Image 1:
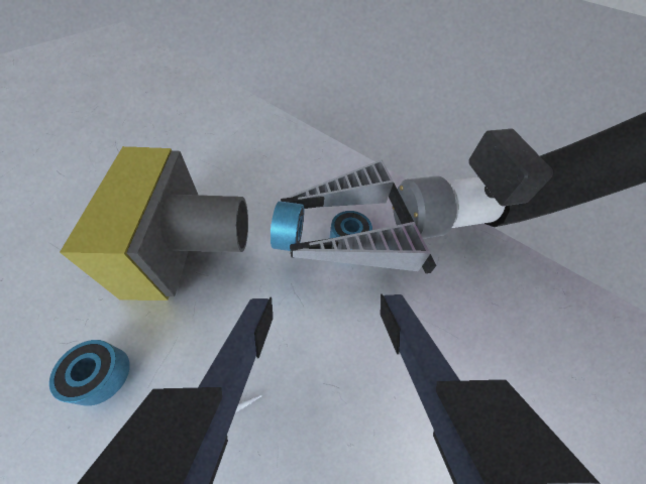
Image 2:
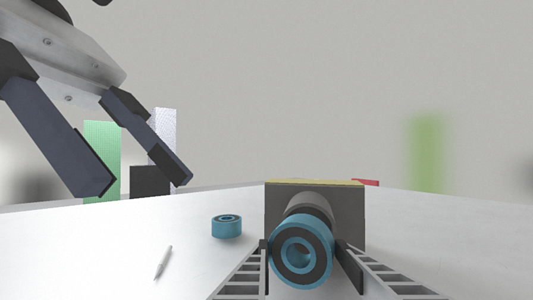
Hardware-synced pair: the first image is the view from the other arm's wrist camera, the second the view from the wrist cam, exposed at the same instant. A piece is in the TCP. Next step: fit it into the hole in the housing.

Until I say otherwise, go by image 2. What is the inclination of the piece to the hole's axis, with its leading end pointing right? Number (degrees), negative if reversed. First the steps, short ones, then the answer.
Leading end at (304, 243)
20 mm back along its center line: (298, 254)
If it were straight, that would be at (303, 255)
The difference has a component of 4.7 px left
At about 1.59 px/mm, that's 4.7 / 1.59 = 3.0 mm
Its rear end leans asin(3.0 / 20) = 9° that way, so its leading end points right
Answer: 9
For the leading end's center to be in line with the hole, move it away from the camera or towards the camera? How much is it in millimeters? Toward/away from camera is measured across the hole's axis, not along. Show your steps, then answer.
Image 2: leading end at (304, 243), hole at (307, 231)
Image 1: leading end at (276, 225), hole at (242, 224)
Let g be the gap along the axis, d the offset away from image 2's camera, and s the offset to the right in image 2
s ≈ -1.4 mm
In image 2 it looks 8.2 mm out along the axis: 0.33 g + 0.94 d + 0.01 s = 8.2
In image 1 it looks 29.1 mm out along the axis: 0.98 g + 0.16 d + 0.15 s = 29.1
Solving: g = 30.2 mm, d = -1.9 mm
Answer: away, 1.9 mm
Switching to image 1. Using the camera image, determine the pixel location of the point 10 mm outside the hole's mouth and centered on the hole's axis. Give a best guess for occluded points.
(254, 224)
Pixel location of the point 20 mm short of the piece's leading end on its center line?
(298, 228)
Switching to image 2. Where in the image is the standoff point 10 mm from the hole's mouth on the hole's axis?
(307, 235)
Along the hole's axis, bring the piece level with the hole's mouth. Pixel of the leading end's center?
(305, 228)
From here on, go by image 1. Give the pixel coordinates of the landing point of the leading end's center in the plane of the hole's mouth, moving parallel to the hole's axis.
(242, 224)
